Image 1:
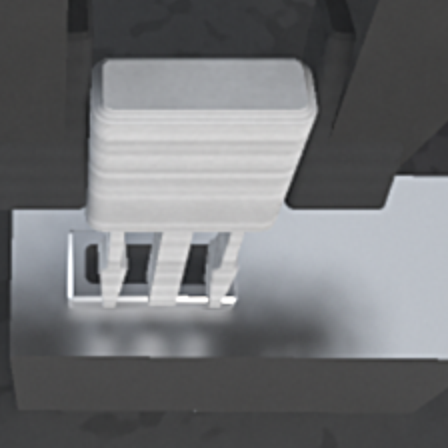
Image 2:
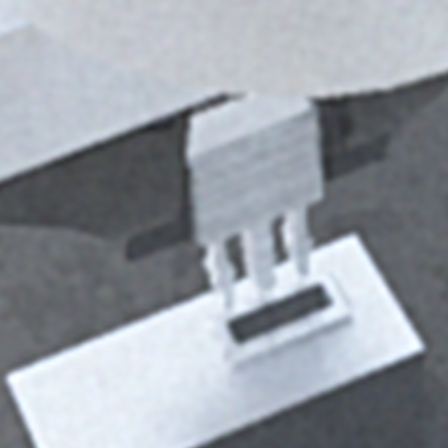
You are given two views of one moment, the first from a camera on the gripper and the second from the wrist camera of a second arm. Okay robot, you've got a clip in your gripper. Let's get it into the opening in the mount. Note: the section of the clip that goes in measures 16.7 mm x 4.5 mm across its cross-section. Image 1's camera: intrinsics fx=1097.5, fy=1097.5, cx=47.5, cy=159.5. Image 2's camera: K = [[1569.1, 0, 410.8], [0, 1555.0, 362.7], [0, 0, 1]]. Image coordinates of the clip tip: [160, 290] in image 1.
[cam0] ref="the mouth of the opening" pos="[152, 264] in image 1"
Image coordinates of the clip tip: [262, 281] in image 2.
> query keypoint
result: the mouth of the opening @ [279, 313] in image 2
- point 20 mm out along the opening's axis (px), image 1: [165, 206]
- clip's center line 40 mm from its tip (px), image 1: [196, 120]
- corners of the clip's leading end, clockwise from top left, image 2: [214, 288], [298, 253], [309, 274], [225, 310]
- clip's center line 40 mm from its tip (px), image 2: [245, 143]
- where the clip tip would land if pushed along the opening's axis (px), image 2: [264, 293]
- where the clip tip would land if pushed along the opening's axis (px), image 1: [158, 299]

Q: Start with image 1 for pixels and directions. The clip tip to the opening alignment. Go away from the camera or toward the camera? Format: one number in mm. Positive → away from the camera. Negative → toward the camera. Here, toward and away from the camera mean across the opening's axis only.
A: 5

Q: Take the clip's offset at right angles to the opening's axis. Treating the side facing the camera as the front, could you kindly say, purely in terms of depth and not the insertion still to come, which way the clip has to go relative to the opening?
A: Toward the back

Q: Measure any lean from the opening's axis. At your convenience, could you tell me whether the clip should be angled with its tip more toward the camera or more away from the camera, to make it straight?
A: Away

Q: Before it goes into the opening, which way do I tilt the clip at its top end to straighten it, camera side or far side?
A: Camera side
